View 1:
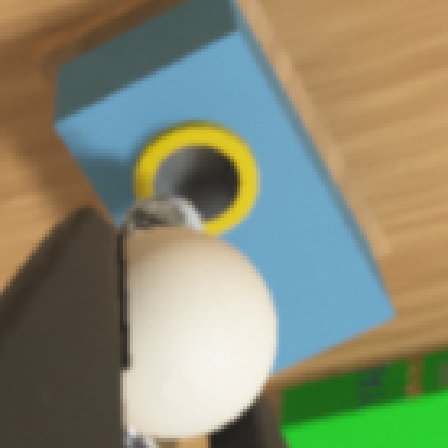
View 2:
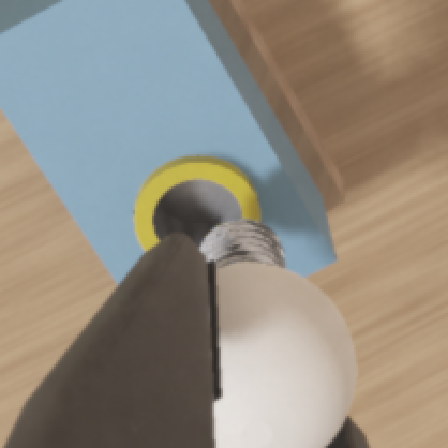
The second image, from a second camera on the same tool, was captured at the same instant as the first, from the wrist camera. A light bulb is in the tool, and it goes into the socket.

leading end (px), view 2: (241, 254)
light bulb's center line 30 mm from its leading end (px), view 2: (252, 384)
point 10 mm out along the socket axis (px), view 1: (201, 216)
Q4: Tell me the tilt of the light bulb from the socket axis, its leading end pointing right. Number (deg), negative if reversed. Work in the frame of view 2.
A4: 1
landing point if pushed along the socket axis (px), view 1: (158, 189)
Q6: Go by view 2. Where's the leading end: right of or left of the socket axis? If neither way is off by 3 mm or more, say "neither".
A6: right
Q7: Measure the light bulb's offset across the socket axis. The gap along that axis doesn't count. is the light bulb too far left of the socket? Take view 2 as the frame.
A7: no
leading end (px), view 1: (161, 230)
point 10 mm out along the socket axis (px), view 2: (199, 252)
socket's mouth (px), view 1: (196, 184)
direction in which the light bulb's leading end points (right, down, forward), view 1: [-0.05, -0.35, 0.94]
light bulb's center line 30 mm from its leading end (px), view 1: (173, 344)
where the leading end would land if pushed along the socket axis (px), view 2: (236, 214)
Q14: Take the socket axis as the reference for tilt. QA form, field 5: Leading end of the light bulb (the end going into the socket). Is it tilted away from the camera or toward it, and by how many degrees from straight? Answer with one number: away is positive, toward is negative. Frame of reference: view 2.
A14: -2°
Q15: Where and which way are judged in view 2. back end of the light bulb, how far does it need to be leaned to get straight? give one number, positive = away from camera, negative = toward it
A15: -2°
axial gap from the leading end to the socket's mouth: 12.4 mm
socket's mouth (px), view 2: (197, 220)
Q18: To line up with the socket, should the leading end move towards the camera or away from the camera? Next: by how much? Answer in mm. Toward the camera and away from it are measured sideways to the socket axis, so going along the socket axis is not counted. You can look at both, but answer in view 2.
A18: away, 0.4 mm
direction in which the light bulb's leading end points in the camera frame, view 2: [-0.06, -0.41, 0.91]
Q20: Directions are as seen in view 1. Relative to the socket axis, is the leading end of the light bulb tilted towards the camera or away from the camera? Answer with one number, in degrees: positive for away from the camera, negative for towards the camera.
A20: 2
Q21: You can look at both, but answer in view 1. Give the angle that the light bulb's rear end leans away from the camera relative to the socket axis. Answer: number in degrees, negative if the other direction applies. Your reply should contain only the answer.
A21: -2
